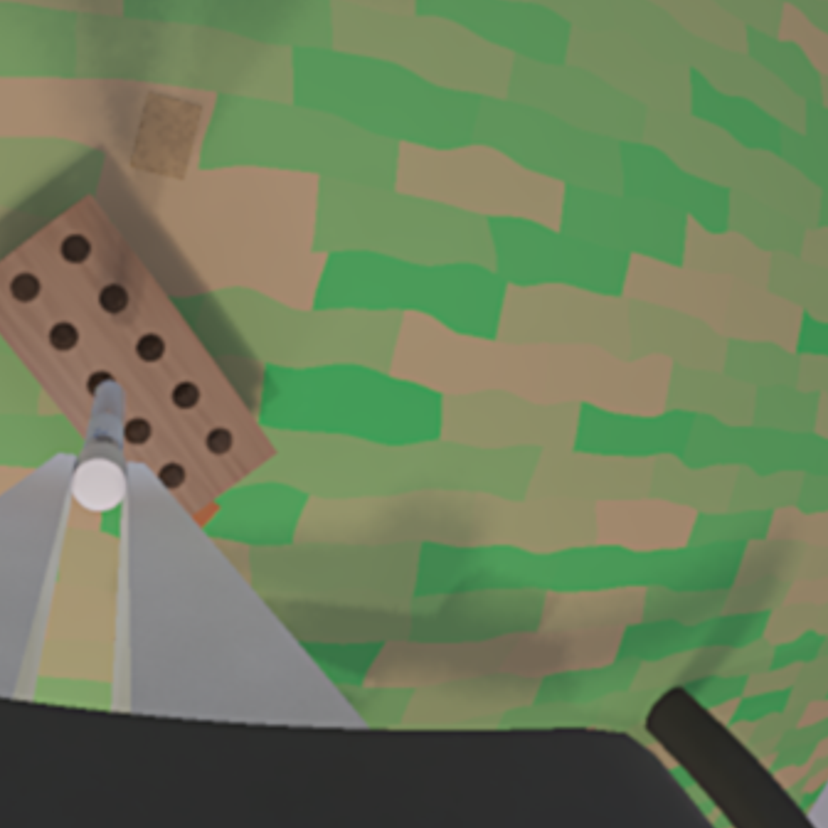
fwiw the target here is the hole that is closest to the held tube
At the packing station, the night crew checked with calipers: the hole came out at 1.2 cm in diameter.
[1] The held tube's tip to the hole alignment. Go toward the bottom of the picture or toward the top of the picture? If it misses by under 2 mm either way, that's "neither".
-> Down
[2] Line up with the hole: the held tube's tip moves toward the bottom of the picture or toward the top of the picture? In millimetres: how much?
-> 6.3 mm down
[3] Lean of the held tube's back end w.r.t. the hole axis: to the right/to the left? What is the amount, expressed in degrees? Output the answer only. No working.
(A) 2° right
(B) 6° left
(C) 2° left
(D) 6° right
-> B
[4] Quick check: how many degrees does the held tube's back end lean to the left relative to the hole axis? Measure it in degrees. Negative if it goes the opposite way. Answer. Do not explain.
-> 6
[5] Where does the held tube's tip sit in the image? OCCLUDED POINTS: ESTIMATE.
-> (109, 395)
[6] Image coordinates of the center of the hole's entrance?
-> (101, 384)
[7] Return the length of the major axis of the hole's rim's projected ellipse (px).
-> 30
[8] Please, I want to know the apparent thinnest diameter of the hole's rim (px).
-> 29
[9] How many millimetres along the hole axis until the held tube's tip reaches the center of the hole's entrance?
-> Unclear when looking along the axis: probably 20 to 51 mm. A side view would help.
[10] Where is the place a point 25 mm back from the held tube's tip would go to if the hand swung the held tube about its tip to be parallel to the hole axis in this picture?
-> (116, 413)
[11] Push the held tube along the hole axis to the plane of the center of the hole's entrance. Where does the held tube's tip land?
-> (101, 369)
